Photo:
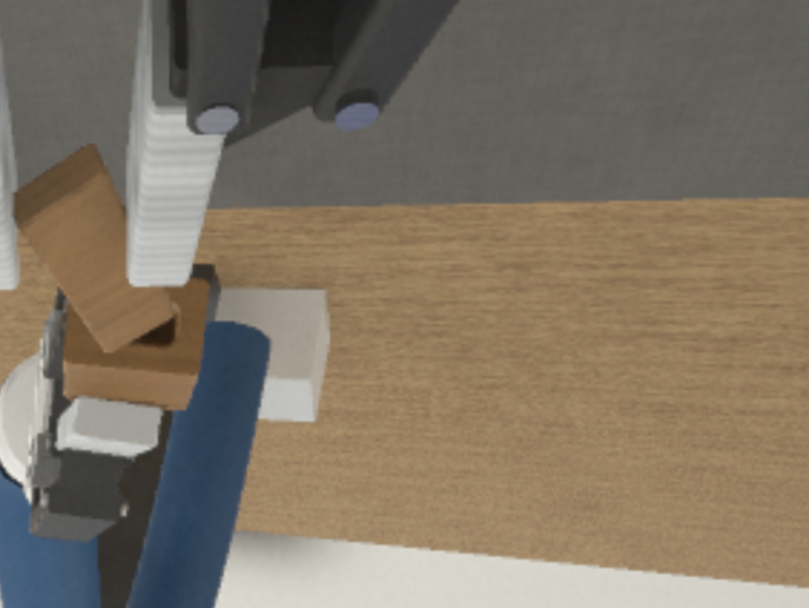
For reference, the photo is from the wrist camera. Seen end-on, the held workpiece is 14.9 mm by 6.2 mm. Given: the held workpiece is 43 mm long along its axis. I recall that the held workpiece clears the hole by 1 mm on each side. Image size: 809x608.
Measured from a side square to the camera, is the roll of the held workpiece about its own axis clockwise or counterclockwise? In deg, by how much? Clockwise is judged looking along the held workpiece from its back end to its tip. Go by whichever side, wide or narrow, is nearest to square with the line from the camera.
5 deg clockwise
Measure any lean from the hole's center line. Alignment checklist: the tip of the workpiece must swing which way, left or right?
left
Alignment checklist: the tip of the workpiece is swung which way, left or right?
right
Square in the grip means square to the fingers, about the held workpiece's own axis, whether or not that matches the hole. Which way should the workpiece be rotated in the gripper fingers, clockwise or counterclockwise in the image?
Clockwise
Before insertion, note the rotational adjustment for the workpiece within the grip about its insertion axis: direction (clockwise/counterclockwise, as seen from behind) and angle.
Clockwise, 21°
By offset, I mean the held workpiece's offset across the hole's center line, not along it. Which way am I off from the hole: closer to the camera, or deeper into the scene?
Closer to the camera.
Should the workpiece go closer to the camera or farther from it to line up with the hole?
Farther
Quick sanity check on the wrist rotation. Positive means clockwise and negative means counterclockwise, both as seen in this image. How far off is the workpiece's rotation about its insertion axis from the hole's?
-29°
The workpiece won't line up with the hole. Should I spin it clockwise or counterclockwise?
Spin it 29° clockwise.
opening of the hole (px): (135, 321)
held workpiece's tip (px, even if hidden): (135, 323)
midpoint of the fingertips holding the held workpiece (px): (72, 225)
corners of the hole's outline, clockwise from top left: (97, 298), (178, 305), (174, 344), (93, 337)
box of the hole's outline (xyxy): [93, 298, 178, 344]
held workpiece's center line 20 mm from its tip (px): (103, 268)
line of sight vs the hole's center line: 24 deg
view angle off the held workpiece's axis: 31 deg
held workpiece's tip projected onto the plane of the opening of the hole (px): (130, 361)
